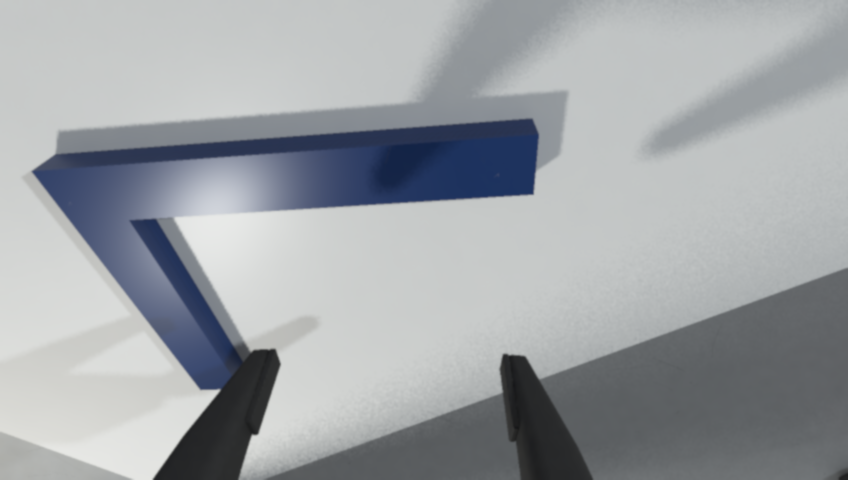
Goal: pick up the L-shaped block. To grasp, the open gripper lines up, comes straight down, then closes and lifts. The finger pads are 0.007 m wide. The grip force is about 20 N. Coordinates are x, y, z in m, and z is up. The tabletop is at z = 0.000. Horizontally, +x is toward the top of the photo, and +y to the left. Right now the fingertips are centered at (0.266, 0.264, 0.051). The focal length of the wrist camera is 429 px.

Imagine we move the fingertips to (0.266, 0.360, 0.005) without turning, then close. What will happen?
It's held firmly, and lifts cleanly.
